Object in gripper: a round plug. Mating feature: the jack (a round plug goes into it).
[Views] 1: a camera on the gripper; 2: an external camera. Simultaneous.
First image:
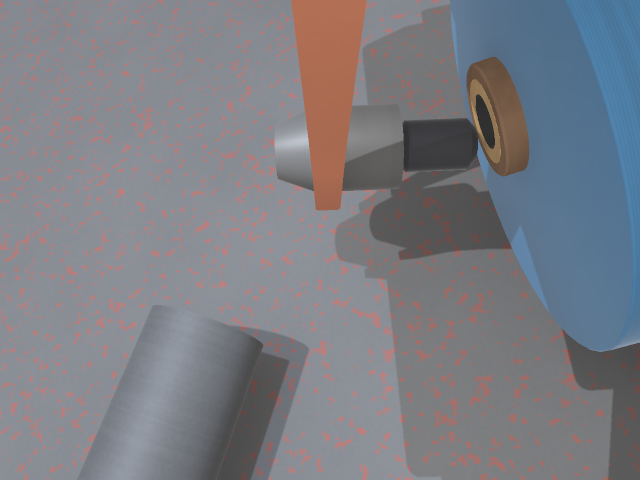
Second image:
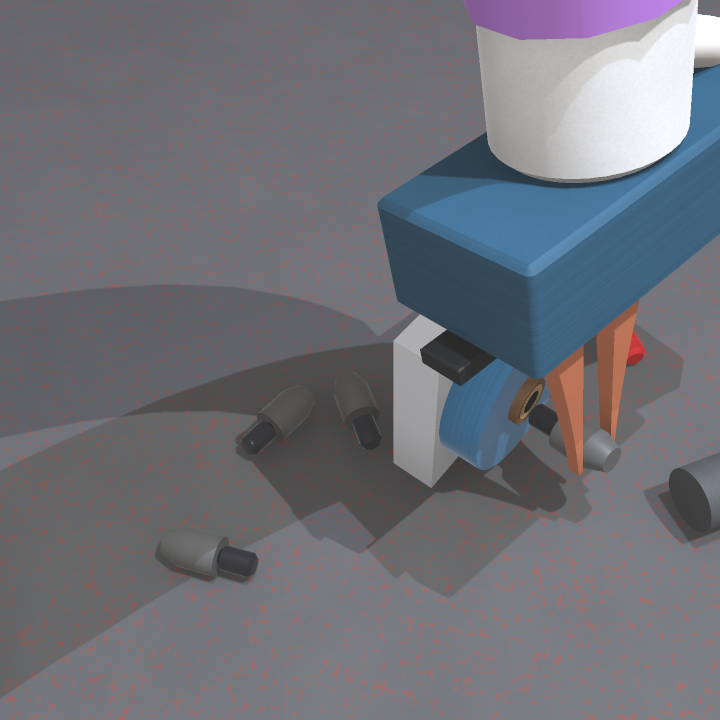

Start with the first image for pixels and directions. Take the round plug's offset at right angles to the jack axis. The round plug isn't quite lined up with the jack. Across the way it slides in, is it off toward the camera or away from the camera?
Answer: away
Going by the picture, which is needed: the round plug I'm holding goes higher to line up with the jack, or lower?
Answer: higher
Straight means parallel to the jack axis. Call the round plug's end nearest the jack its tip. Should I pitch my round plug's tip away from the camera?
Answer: No.
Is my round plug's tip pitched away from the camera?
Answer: Yes.
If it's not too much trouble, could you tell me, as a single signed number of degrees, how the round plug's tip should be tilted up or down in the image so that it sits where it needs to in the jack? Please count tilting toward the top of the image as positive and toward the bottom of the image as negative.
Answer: +15°
